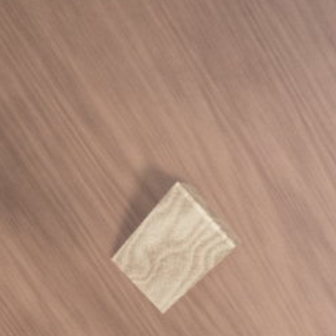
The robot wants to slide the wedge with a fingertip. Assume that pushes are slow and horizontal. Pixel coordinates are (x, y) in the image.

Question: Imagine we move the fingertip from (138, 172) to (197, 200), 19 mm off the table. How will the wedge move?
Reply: It slides, and turns clockwise by about 35° (seen from above).
